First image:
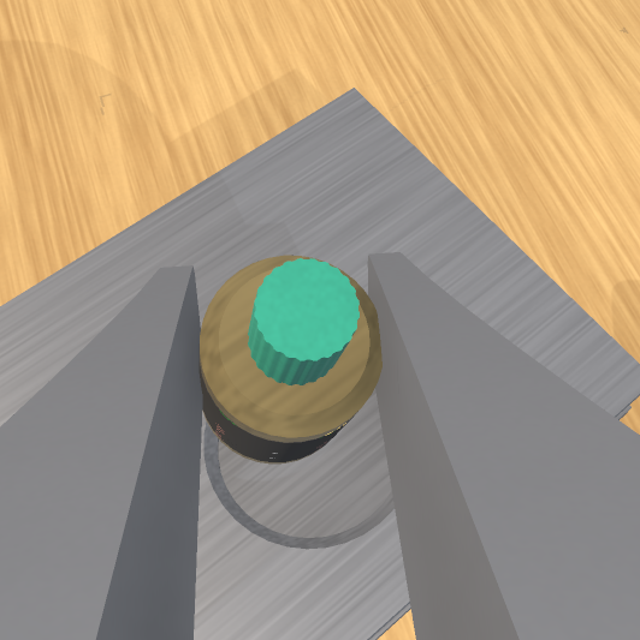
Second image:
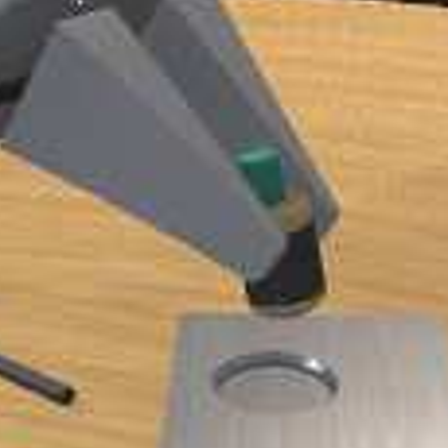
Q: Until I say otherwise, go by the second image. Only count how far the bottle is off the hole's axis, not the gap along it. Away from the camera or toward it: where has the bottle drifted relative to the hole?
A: Away from it

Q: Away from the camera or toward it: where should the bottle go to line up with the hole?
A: Toward it

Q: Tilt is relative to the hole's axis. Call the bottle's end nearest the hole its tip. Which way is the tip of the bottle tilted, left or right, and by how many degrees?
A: Right, 12 degrees

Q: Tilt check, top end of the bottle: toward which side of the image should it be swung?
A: Right

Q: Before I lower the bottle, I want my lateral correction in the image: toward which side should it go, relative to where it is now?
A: The left.

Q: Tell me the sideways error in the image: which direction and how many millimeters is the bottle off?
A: Right, 3.0 mm

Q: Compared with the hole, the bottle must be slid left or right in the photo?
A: Left
